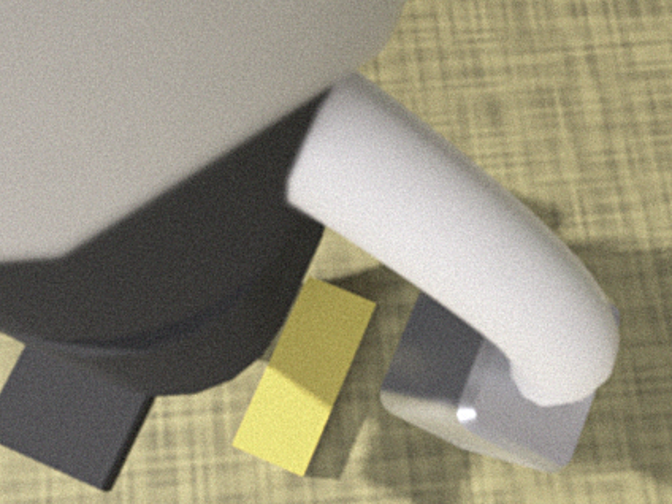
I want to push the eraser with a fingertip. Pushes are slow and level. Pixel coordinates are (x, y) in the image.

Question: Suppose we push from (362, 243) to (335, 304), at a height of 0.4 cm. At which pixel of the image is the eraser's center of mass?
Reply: (305, 375)

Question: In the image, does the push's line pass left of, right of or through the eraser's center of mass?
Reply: Through it

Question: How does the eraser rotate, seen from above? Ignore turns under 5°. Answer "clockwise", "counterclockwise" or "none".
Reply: none
